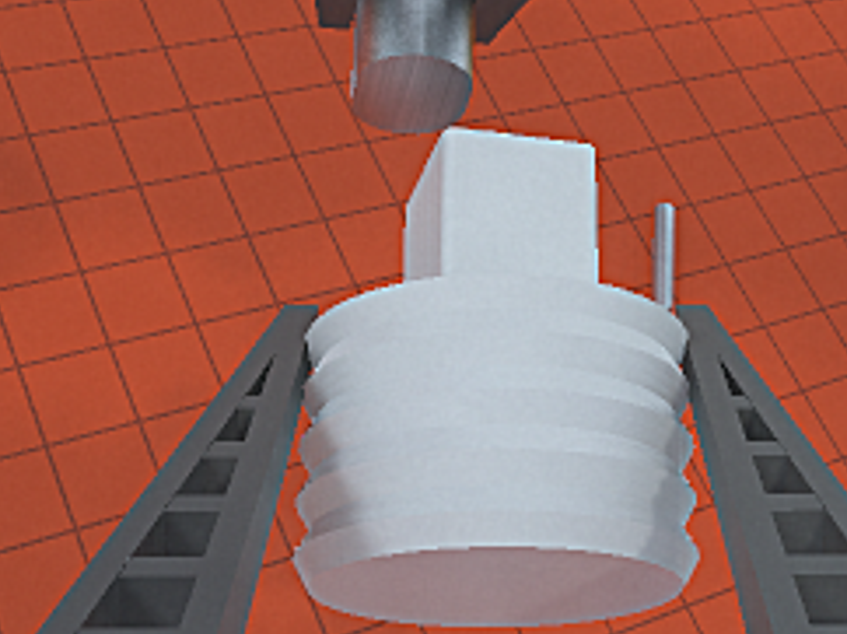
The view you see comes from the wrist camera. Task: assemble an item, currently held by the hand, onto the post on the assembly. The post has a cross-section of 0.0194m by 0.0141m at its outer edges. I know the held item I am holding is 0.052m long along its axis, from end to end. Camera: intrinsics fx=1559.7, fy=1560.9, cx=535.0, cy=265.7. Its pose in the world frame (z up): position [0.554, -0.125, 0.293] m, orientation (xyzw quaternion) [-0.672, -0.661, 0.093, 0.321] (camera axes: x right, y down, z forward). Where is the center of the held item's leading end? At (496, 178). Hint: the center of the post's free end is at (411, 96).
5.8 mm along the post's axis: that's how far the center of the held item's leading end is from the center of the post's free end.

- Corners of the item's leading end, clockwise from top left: (444, 124), (598, 144), (542, 225), (403, 210)
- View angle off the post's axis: 60.3 degrees
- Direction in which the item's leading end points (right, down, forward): [-0.01, -0.92, 0.40]
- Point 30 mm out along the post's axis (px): (405, 326)
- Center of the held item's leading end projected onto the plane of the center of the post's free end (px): (496, 137)

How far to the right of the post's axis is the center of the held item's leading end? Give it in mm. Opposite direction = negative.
10.7

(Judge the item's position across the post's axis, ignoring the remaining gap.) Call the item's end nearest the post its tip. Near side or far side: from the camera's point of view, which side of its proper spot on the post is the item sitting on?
Far side

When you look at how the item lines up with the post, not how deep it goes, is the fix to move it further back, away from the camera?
No

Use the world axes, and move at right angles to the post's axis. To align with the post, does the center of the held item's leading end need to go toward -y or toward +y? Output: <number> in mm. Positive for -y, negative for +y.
13.0

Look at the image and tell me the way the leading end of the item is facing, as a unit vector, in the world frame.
[-0.98, 0.04, 0.20]

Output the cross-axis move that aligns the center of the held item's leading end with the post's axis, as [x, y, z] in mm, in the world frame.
[0.9, -13.0, 7.1]

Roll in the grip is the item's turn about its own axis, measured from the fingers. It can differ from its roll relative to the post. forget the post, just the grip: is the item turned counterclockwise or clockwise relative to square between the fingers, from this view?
clockwise

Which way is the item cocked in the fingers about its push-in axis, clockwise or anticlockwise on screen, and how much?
clockwise, 14.6°

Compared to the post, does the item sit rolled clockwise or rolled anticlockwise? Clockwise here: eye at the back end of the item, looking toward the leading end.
Clockwise

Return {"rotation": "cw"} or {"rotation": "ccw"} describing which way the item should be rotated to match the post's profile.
{"rotation": "ccw"}
